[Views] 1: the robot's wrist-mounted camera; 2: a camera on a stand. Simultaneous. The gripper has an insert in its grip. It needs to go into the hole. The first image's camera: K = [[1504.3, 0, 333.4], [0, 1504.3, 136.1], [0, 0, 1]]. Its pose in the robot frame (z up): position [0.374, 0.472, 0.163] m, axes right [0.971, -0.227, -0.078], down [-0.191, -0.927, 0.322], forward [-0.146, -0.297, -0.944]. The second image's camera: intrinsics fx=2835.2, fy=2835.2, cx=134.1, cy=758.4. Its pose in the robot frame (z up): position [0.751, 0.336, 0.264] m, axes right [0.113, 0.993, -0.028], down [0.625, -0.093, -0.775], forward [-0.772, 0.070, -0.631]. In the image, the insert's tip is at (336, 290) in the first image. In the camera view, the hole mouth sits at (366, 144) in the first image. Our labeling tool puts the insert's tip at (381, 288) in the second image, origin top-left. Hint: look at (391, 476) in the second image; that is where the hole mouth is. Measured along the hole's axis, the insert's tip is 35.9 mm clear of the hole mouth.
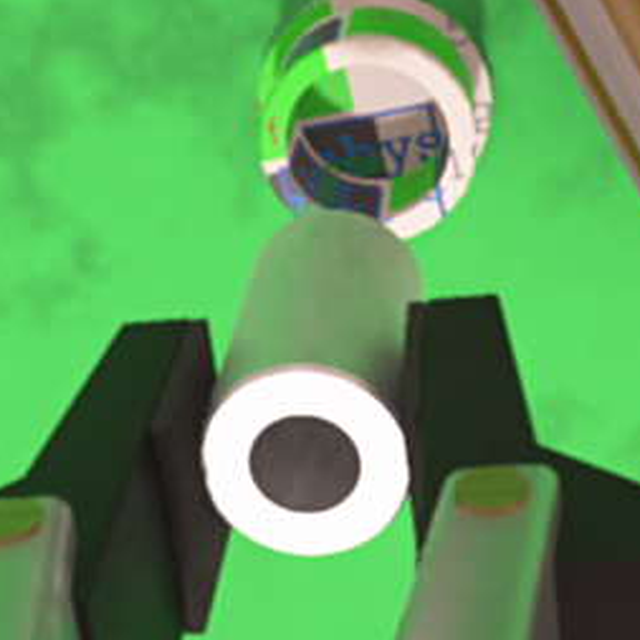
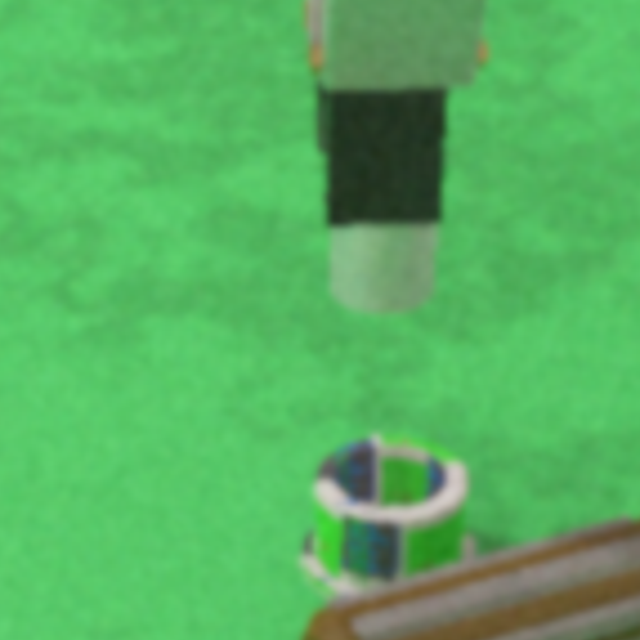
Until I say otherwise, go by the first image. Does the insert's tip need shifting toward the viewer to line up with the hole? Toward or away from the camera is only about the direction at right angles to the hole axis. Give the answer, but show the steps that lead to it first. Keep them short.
The first image: tip at (336, 290), hole at (366, 144)
The second image: tip at (381, 288), hole at (391, 476)
Let g be the gap along the axis, d the offset away from the first image's camera, and s the offset to the right in the first image
s ≈ -0.4 mm
In the first image it looks 14.4 mm out along the axis: 0.33 g + 0.94 d = 14.4
In the second image it looks 30.5 mm out along the axis: 0.83 g + 0.1 d - 0.54 s = 30.5
Solving: g = 36.2 mm, d = 2.6 mm
=> yes
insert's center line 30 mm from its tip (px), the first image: (307, 451)
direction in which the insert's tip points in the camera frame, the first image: [0.08, -0.32, 0.94]
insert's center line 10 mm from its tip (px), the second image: (383, 233)
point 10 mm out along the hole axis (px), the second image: (393, 426)
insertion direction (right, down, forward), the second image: [0.03, 0.77, 0.63]
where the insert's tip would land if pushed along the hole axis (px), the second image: (376, 472)
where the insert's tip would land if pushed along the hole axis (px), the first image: (359, 164)
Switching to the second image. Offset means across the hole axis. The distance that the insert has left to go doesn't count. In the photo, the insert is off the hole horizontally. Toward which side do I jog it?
The right side
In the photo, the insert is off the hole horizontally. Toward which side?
The left side
